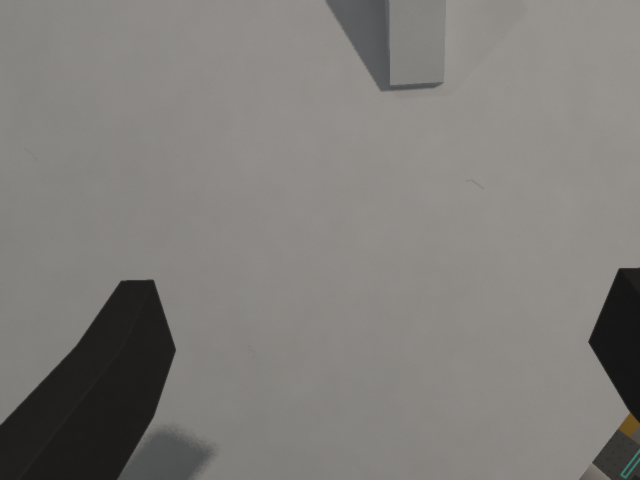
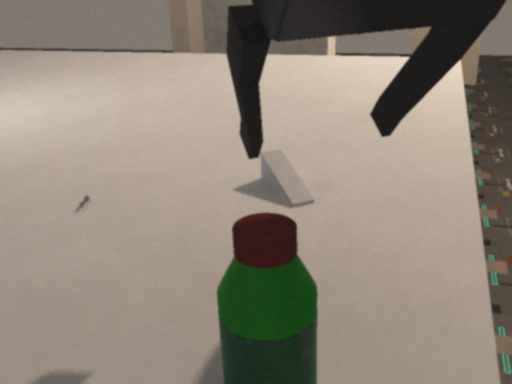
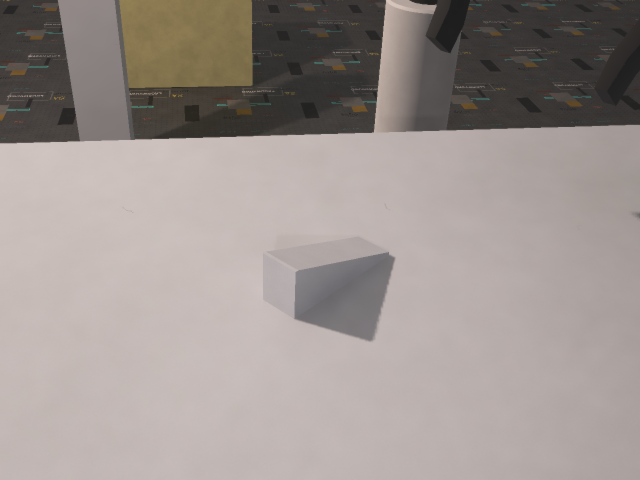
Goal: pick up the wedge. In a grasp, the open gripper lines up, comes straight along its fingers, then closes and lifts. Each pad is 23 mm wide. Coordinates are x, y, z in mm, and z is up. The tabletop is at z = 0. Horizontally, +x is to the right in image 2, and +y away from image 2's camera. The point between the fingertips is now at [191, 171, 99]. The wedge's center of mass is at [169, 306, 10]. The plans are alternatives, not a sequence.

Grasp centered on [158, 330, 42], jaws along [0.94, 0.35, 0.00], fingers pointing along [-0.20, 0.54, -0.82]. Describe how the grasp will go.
The fingers miss it, and close on air.

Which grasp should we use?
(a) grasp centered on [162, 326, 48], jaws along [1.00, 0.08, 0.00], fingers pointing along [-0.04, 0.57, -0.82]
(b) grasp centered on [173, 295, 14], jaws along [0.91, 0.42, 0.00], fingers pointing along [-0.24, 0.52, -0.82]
(b)

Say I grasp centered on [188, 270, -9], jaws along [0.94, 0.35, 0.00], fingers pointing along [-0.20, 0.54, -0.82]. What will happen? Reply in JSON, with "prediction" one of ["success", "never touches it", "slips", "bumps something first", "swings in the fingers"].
{"prediction": "bumps something first"}
